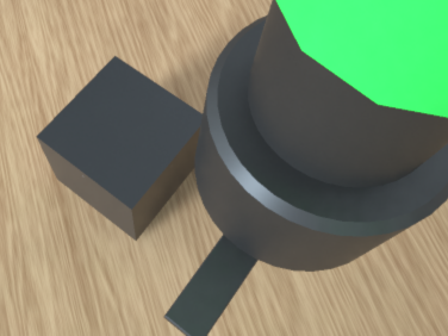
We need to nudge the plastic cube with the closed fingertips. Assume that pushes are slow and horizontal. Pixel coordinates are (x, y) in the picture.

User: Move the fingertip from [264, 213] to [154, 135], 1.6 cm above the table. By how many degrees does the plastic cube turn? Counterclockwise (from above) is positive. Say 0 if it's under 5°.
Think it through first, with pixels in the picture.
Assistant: In the picture, it goes mostly left.
The center of mass is at [125, 151]. Projected to the push's height, it's at [126, 158].
The push's line passes above the center of mass.
Pushing left, above the center of mass, turns it counterclockwise.
Answer: 30
